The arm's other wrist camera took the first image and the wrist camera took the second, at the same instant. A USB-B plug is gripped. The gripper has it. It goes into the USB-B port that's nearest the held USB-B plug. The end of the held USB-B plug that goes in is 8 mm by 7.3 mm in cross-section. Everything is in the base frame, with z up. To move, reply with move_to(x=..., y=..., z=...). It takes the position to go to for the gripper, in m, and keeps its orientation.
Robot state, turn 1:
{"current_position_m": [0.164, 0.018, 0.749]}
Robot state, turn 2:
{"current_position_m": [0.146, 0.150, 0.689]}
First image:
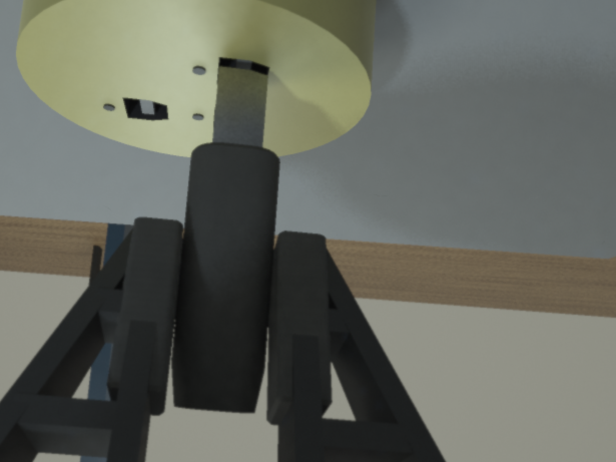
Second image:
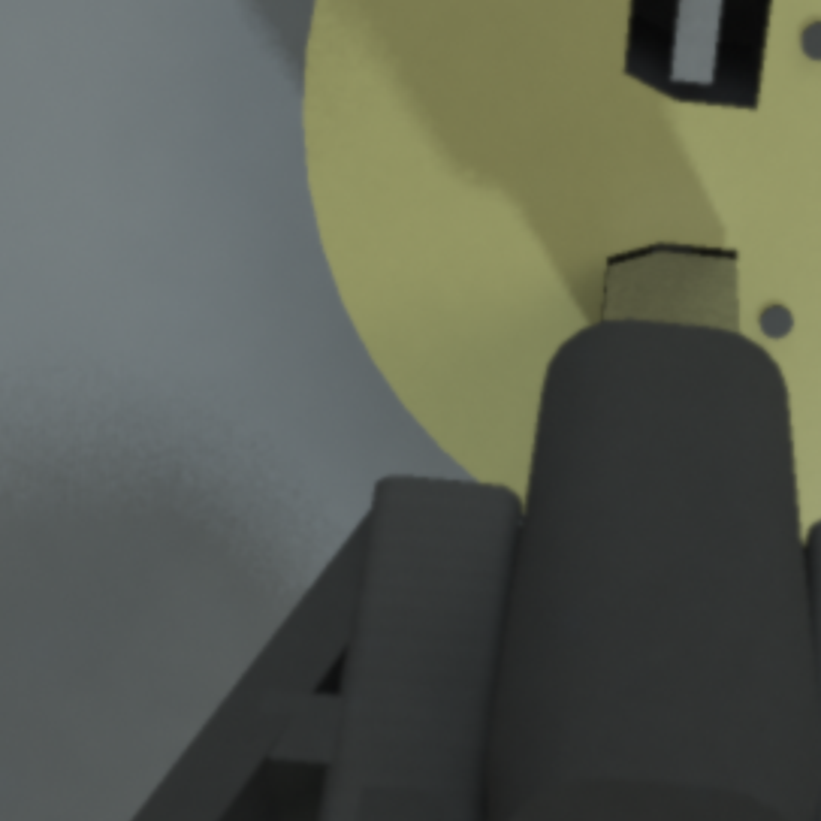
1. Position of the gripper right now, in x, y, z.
[0.146, 0.150, 0.689]

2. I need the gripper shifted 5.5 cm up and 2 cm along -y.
move_to(x=0.146, y=0.130, z=0.744)

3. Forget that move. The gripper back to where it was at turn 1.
move_to(x=0.164, y=0.018, z=0.749)
